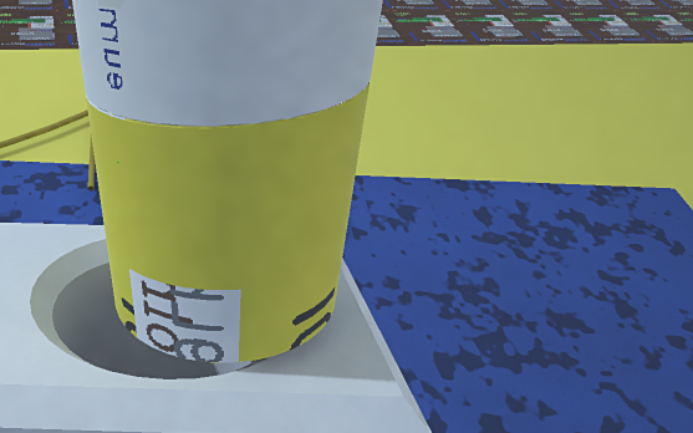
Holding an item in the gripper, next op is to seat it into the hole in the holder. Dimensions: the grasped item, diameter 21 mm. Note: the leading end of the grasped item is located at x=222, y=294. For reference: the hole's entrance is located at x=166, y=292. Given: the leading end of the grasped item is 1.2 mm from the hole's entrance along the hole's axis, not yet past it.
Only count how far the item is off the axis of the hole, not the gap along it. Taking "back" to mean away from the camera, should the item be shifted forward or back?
back
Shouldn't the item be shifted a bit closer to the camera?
No
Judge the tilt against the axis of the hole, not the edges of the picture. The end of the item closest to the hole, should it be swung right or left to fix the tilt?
It should be swung left.
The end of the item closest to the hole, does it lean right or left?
It leans right.
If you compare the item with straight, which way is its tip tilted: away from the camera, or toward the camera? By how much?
Away from the camera, 3.4 degrees
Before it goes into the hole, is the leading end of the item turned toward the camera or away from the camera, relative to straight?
away
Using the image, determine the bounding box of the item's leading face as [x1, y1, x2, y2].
[116, 240, 334, 365]
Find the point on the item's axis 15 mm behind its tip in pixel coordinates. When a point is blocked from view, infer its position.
x=223, y=141
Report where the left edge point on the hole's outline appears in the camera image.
x=53, y=284
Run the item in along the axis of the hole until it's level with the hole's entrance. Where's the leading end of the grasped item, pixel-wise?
x=221, y=304
